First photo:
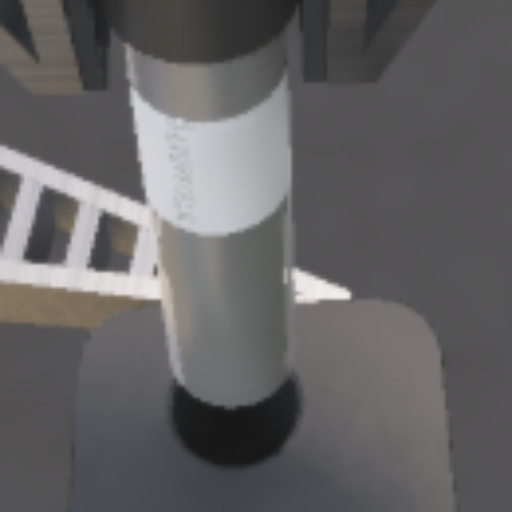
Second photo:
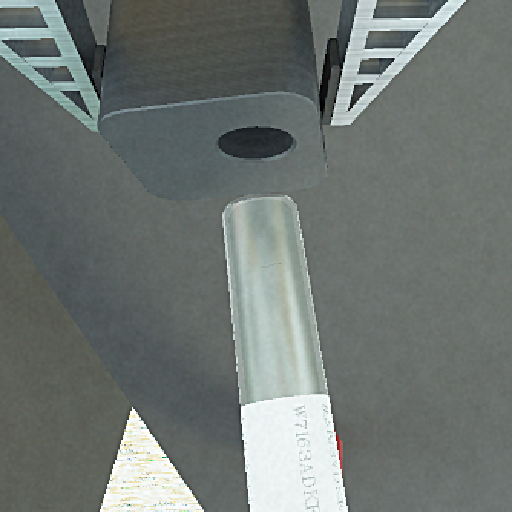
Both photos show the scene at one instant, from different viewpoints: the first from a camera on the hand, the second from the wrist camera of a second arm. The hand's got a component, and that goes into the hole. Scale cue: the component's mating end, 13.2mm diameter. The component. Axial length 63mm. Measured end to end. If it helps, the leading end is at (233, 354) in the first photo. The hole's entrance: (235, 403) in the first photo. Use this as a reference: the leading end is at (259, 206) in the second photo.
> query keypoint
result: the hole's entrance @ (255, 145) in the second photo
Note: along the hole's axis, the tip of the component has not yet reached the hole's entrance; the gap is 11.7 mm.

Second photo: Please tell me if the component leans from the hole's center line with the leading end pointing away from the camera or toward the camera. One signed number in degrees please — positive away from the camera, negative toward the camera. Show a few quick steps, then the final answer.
If it were straight, the component would be seen about 69° from end-on
It's seen about 68° from end-on
Its back end leans 69 - 68 = 1° toward the camera, so its leading end points away from the camera
Answer: 1
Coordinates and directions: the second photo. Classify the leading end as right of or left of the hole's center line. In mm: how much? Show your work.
Leading end at (259, 206), hole at (255, 145)
Gap along the axis ≈ 11.7 mm
Pushed straight in, it lands at (256, 146)
Its miss has a component of 1.1 px right
Scale that way ≈ 5.39 px/mm
Offset = 1.1 / 5.39 = 0.2 mm
Answer: right, 0.2 mm
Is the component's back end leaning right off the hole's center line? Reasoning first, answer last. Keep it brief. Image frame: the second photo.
Leading end at (259, 206)
30 mm back along its center line: (283, 394)
If it were straight, that would be at (266, 396)
The difference has a component of 16.7 px right
At about 6.65 px/mm, that's 16.7 / 6.65 = 2.5 mm
Its back end leans asin(2.5 / 30) = 5° that way, so its leading end points left
Answer: yes
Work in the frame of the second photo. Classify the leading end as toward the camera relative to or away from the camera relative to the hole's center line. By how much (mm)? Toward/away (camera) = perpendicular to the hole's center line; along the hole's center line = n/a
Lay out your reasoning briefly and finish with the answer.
The second photo: leading end at (259, 206), hole at (255, 145)
The first photo: leading end at (233, 354), hole at (235, 403)
Let g be the gap along the axis, d the offset away from the second photo's camera, and s the offset to the right in the second photo
s ≈ 0.2 mm
In the second photo it looks 10.6 mm out along the axis: 0.9 g + 0.45 d = 10.6
In the first photo it looks 0.3 mm across the axis (right is positive): 0.97 d + 0.23 s = 0.3
Solving: g = 11.6 mm, d = 0.3 mm
Answer: away, 0.3 mm
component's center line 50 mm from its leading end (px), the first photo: (205, 32)
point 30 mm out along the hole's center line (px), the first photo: (222, 270)
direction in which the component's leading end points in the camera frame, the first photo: [0.01, 0.70, 0.71]
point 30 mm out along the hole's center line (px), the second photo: (262, 314)
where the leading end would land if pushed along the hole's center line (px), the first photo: (238, 402)
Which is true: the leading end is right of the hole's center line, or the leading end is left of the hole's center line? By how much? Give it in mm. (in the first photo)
right, 0.3 mm
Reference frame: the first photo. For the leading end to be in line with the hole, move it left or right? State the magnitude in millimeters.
left, 0.3 mm
